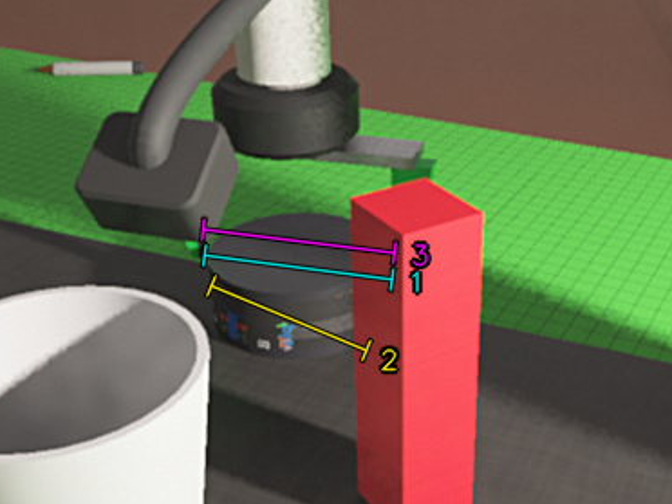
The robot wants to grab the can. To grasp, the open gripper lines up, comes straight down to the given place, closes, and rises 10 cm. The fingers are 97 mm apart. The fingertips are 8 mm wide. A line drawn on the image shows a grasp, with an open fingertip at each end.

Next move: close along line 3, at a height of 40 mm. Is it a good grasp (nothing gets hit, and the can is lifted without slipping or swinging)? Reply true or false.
false
